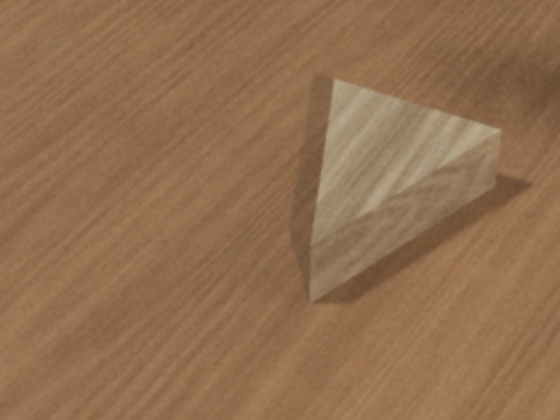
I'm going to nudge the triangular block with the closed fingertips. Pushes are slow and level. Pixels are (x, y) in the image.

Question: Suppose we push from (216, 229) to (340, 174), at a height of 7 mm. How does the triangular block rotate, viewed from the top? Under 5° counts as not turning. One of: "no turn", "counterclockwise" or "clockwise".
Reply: no turn
